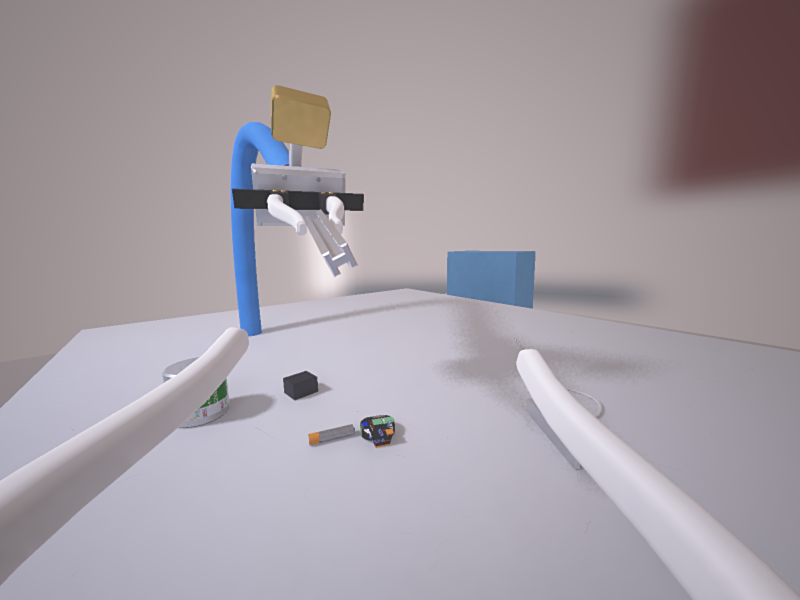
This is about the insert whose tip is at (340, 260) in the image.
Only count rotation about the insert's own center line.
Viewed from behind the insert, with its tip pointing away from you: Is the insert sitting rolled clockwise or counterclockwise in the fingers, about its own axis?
Clockwise

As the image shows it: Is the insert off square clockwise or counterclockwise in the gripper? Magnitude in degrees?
Counterclockwise, 26 deg

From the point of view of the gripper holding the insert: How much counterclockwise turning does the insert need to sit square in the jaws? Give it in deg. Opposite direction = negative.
26
